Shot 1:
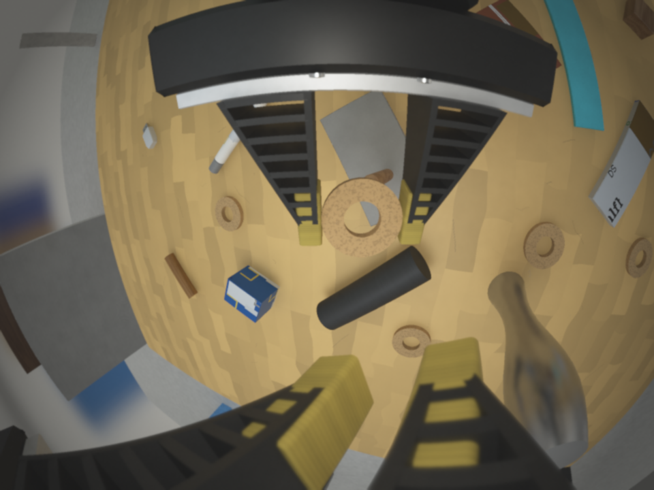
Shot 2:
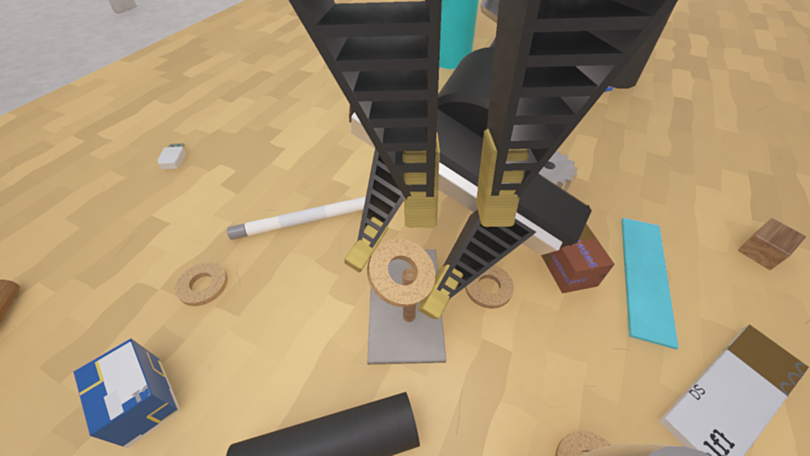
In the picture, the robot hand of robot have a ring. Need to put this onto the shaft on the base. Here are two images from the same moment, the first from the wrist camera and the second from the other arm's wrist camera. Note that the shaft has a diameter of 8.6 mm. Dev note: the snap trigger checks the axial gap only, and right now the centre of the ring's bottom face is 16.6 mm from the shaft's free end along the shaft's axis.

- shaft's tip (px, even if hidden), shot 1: [369, 183]
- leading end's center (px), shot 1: [361, 216]
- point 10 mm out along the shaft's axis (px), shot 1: [364, 185]
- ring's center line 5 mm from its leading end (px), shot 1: [362, 219]
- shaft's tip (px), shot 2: [409, 272]
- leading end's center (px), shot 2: [399, 273]
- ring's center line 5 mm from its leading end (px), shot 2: [403, 270]
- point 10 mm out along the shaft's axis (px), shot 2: [409, 262]
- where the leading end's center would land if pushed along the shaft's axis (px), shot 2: [400, 290]
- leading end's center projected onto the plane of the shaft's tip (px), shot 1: [369, 208]
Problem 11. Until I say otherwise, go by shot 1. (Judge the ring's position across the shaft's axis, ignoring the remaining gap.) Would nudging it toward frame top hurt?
No
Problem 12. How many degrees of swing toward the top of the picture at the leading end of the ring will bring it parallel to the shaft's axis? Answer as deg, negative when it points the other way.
-1
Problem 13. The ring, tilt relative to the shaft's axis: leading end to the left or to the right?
left
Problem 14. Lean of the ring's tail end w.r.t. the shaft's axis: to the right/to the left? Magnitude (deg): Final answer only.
right, 22°
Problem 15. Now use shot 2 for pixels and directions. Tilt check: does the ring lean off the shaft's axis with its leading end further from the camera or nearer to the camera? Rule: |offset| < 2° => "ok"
further
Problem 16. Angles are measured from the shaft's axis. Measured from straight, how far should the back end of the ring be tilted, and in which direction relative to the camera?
12°, away from the camera
